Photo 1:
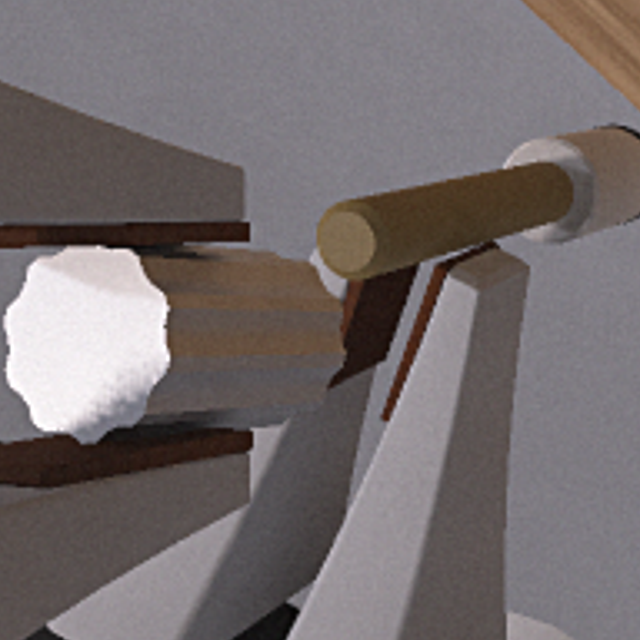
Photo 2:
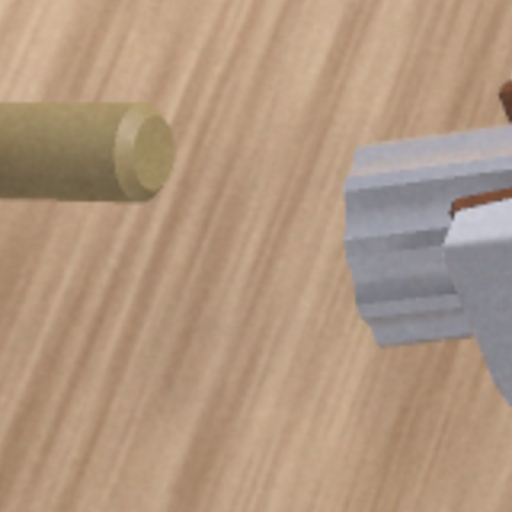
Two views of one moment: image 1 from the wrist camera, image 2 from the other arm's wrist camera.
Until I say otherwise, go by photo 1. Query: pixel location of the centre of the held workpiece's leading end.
(271, 338)
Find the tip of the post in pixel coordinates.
(347, 241)
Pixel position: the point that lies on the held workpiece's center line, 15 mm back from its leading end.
(157, 339)
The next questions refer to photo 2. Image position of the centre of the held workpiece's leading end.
(377, 244)
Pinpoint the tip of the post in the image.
(154, 152)
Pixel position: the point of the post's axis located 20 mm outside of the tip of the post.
(375, 156)
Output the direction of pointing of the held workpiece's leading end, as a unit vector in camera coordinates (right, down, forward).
[-0.97, 0.15, 0.20]
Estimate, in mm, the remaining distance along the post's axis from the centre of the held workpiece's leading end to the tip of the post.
21.7 mm
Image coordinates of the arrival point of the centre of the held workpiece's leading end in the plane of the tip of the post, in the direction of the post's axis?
(131, 235)
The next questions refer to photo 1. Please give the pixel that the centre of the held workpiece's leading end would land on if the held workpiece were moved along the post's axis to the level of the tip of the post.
(389, 299)
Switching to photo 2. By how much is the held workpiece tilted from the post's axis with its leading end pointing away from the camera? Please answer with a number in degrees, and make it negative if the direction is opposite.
-7
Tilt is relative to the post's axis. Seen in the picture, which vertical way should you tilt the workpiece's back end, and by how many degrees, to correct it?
Down, 8°
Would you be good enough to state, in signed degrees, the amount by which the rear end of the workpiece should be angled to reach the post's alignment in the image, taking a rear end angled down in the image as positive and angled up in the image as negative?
+8°
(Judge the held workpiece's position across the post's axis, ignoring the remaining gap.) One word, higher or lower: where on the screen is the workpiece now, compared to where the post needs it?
lower
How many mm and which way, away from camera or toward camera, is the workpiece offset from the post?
2.7 mm toward the camera.
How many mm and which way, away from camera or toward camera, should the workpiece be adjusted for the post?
2.7 mm away from the camera.
